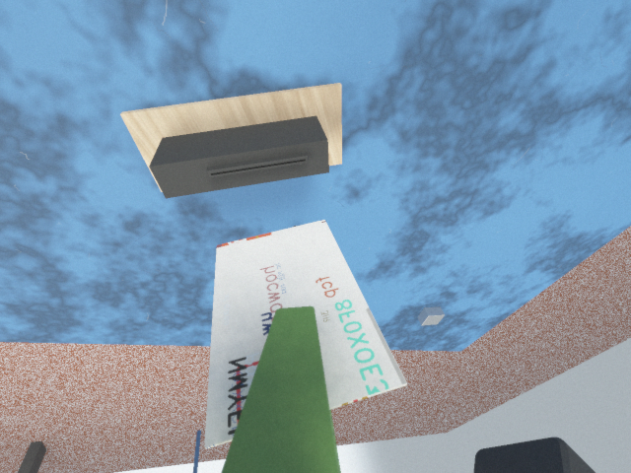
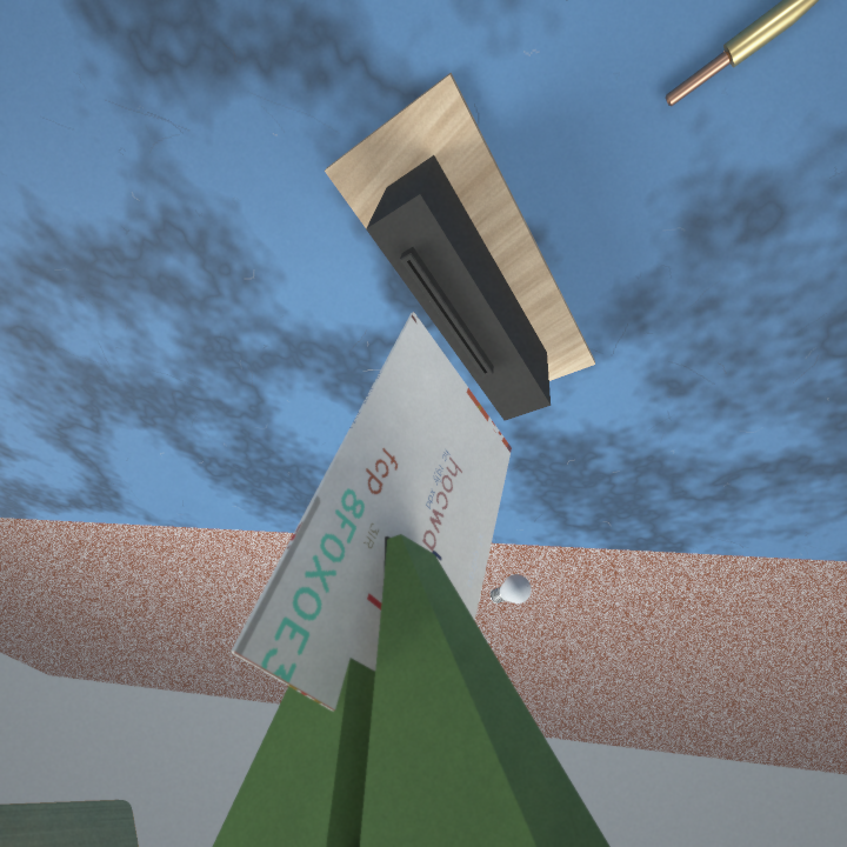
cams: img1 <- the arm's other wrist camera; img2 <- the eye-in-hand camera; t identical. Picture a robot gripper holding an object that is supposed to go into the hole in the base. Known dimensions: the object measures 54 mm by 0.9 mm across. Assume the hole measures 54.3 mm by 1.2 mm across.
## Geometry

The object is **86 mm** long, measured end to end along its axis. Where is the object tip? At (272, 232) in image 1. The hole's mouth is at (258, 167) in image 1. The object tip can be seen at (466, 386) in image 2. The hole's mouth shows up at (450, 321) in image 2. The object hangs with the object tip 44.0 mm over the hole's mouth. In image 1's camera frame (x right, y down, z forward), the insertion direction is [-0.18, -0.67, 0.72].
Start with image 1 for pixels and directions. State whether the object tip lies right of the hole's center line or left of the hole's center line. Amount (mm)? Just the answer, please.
Right, 4.0 mm
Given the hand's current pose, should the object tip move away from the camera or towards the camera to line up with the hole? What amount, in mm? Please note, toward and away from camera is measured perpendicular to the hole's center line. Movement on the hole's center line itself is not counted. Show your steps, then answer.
Image 1: tip at (272, 232), hole at (258, 167)
Image 2: tip at (466, 386), hole at (450, 321)
Let g be the gap along the axis, d the offset away from image 1's camera, and s the offset to the right in image 1
s ≈ 4.0 mm
In image 1 it looks 31.5 mm out along the axis: 0.49 g + 0.87 d - 0.02 s = 31.5
In image 2 it looks 17.1 mm out along the axis: 0.57 g - 0.44 d - 0.69 s = 17.1
Solving: g = 43.8 mm, d = 11.6 mm
Answer: Towards, 11.6 mm
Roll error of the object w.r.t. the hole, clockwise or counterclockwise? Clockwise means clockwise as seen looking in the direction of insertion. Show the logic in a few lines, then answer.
Across its tip, its midline runs from (219, 245) to (322, 220)
Matched to the hole, that would run from (219, 243) to (322, 221)
So it's rolled about 2° counterclockwise
Answer: Counterclockwise
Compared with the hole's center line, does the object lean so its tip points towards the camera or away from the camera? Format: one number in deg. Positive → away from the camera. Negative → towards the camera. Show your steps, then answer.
Tip at (272, 232)
30 mm back along its center line: (280, 272)
If it were straight, that would be at (277, 280)
The difference has a component of 6.5 px towards the camera
At about 1.55 px/mm, that's 6.5 / 1.55 = 4.2 mm
Its rear end leans asin(4.2 / 30) = 8° that way, so its tip points away from the camera
Answer: 8
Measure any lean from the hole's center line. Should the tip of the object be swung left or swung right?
It should be swung right.
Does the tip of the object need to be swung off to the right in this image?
Yes.
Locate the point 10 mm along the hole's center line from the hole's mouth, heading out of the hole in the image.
(259, 176)
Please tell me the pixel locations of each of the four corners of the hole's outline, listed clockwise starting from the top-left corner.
(212, 173), (303, 159), (303, 161), (212, 175)
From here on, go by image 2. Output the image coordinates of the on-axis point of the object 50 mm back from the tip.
(415, 537)
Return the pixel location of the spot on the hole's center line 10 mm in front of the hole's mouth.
(447, 338)
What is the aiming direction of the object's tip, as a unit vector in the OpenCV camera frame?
[0.28, -0.71, 0.65]
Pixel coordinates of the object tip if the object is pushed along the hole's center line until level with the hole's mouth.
(475, 302)
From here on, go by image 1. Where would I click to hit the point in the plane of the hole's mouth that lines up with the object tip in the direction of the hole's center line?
(267, 183)
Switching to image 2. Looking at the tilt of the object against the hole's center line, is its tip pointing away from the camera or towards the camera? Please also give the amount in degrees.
Towards, 1°
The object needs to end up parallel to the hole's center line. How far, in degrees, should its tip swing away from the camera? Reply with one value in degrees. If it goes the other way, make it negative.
1
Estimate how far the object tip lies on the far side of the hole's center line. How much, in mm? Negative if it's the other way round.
-9.2
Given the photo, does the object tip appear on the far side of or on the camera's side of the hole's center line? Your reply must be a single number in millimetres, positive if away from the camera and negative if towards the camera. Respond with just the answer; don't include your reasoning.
-9.2
